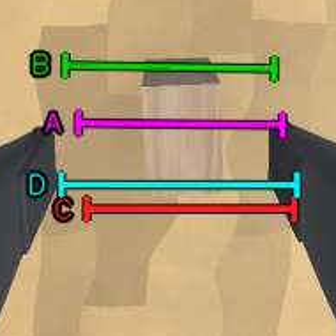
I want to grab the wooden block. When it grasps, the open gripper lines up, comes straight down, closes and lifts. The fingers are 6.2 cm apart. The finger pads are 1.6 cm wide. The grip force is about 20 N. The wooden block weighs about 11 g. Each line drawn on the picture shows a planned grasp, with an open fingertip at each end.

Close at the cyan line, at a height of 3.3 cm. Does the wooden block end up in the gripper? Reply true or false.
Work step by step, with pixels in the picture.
Open fingertips: (61, 184) and (296, 185)
Way in: clear.
Between the pads: nothing. They close 0.4 cm short of it.
Answer: false
